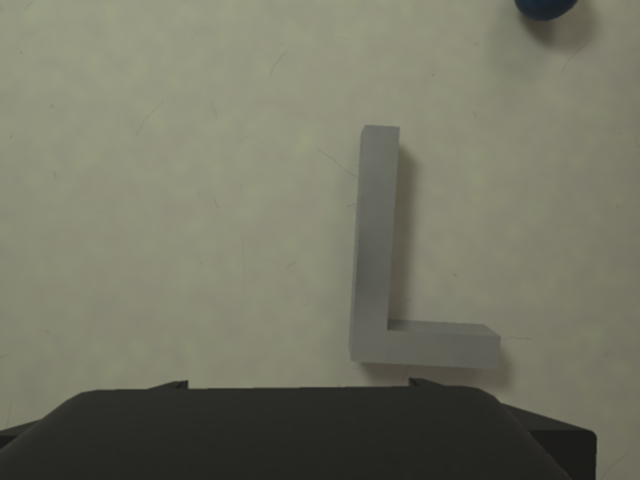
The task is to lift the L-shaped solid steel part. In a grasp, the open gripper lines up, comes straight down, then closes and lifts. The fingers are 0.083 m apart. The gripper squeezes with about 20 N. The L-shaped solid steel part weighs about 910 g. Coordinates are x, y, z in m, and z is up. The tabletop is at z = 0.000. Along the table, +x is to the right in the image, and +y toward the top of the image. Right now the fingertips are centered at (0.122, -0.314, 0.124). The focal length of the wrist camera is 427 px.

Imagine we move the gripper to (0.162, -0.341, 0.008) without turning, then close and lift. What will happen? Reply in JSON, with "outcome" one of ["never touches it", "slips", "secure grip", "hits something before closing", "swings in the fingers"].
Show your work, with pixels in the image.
Open fingertips: (307, 351) and (434, 350)
Their height above the table: 0.008 m
Way in: a finger hits the L-shaped solid steel part at (444, 363).
Answer: {"outcome": "hits something before closing"}

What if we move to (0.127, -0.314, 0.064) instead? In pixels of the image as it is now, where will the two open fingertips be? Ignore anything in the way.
(233, 337) and (394, 335)

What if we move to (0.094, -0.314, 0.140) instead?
(91, 406) and (335, 404)

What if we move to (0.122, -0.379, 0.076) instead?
(221, 472) and (387, 471)
